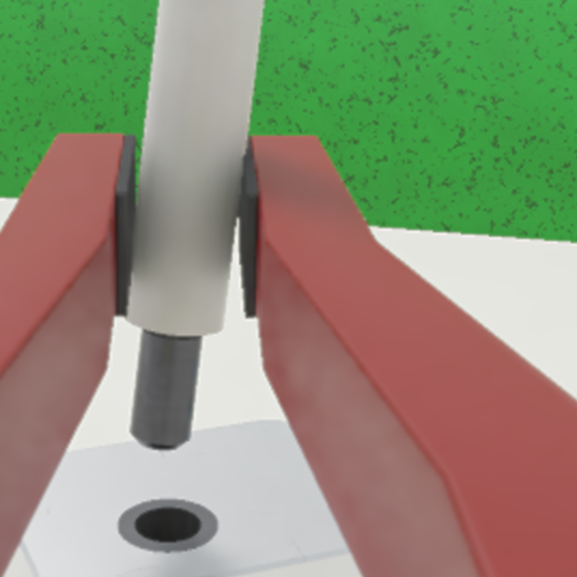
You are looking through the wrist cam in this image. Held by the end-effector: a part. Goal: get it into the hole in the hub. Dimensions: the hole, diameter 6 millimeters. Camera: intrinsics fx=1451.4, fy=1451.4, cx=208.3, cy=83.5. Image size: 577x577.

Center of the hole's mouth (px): (167, 525)
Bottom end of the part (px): (159, 442)
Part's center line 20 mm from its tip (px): (185, 219)
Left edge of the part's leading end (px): (137, 440)
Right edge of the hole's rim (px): (201, 524)
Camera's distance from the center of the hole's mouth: 13.5 cm
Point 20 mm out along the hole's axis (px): (169, 315)
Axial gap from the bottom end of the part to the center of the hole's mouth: 8.0 mm
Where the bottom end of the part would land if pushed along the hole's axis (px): (158, 525)
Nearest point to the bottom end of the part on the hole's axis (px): (168, 442)
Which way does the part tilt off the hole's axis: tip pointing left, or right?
Left
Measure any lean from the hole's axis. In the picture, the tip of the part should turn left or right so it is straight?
right
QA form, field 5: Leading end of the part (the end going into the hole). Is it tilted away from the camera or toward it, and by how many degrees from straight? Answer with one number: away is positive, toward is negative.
-7°
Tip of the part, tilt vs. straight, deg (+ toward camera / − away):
7°
